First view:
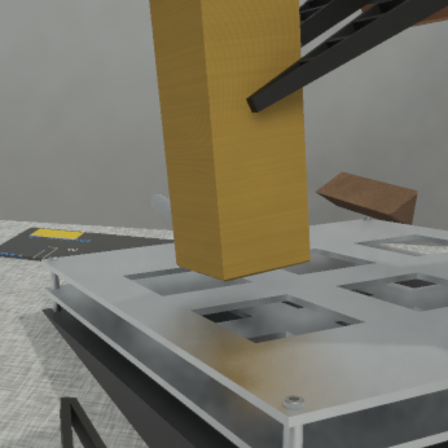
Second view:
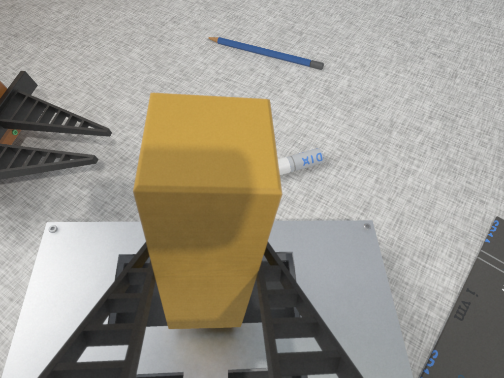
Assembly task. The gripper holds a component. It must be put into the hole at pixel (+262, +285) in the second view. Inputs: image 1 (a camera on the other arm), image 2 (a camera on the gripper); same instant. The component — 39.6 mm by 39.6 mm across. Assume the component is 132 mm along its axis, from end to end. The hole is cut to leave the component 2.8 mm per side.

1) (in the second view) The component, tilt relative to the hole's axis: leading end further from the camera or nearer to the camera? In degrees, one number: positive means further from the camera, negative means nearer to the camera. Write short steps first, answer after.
Leading end at [205, 293]
50 mm back along its center line: [207, 256]
If it were straight, that would be at [203, 263]
The difference has a component of 7.8 px further from the camera
At about 2.03 px/mm, that's 7.8 / 2.03 = 3.8 mm
Its back end leans asin(3.8 / 50) = 4° that way, so its leading end points nearer to the camera
Final answer: -4
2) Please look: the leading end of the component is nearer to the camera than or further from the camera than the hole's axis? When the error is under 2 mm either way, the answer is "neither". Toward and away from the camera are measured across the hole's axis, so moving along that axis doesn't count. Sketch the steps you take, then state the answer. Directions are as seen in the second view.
The second view: leading end at [205, 293], hole at [262, 285]
The first view: leading end at [240, 265], hole at [185, 278]
Let g be the gap along the axis, d the offset away from the second view's camera, and s the offset to the right in the second view
s ≈ -33.3 mm
In the second view it looks -16.3 mm out along the axis: 0.31 g + 0.93 d + 0.21 s = -16.3
In the first view it looks 5.1 mm out along the axis: 0.97 g - 0.07 d + 0.23 s = 5.1
Solving: g = 12.1 mm, d = -14.1 mm
Final answer: nearer
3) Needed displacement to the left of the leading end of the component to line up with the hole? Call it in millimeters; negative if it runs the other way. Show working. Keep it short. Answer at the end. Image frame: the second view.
Leading end at [205, 293], hole at [262, 285]
Gap along the axis ≈ 12.0 mm
Pushed straight in, it lands at [206, 299]
Its miss has a component of 53.0 px to the left
Scale that way ≈ 1.59 px/mm
Offset = 53.0 / 1.59 = 33.3 mm
Final answer: -33.3
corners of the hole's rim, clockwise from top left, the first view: [121, 275], [203, 264], [253, 282], [162, 296]
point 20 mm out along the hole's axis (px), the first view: [184, 236]
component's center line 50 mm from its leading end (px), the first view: [231, 142]
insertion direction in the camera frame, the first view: [0.05, 0.96, 0.28]
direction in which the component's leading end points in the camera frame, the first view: [0.13, 0.95, 0.27]
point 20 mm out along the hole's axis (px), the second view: [265, 275]
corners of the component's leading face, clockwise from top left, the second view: [176, 264], [236, 264], [238, 325], [171, 327]
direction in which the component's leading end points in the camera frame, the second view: [-0.12, 0.60, 0.79]
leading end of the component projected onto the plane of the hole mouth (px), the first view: [240, 292]
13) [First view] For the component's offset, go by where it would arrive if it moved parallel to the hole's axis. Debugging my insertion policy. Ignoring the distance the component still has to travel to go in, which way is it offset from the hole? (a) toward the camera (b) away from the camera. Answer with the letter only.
a
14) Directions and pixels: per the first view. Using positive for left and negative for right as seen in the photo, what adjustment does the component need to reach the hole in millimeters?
+24.3 mm
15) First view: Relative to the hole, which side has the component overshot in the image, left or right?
Right
